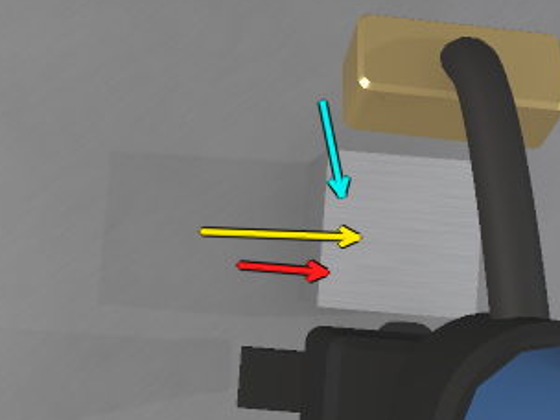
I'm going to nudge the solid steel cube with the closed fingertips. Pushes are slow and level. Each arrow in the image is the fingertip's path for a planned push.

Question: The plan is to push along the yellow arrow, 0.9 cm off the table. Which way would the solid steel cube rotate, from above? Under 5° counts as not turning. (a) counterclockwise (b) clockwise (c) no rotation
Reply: c
